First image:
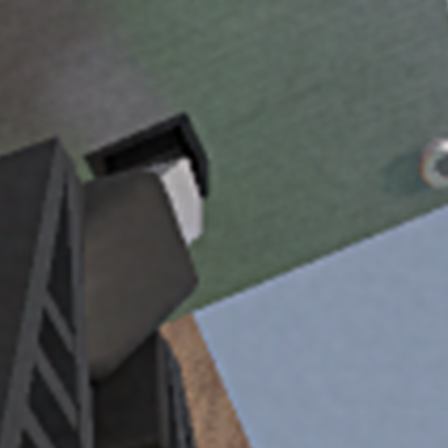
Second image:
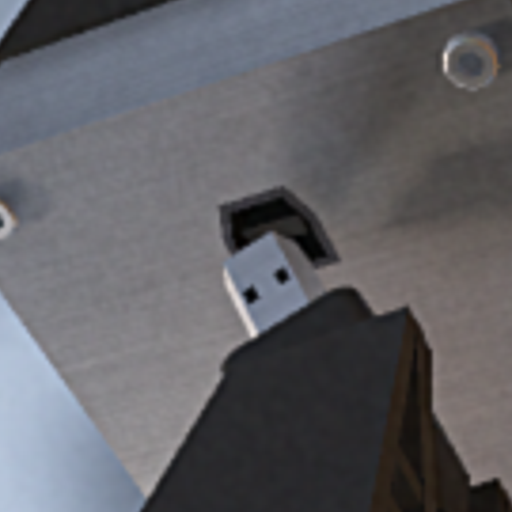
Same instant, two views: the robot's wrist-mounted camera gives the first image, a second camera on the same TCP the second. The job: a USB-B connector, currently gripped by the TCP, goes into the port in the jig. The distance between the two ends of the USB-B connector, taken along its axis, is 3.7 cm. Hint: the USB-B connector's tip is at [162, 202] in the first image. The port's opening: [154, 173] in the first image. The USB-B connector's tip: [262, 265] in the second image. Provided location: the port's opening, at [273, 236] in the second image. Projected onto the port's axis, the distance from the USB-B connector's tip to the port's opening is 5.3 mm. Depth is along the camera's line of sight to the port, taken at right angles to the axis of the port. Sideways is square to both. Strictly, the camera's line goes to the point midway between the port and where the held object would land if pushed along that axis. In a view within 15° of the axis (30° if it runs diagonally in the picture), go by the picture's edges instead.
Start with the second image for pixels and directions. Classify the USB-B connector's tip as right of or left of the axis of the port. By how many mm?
0 mm

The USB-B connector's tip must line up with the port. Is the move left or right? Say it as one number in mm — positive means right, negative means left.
0
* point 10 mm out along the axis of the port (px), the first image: [170, 229]
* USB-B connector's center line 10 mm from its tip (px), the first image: [119, 237]
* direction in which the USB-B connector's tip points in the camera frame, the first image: [0.37, -0.38, 0.85]
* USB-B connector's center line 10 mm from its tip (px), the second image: [299, 336]
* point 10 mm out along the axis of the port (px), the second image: [252, 293]
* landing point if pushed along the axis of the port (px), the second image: [273, 235]
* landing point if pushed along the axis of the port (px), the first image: [154, 173]
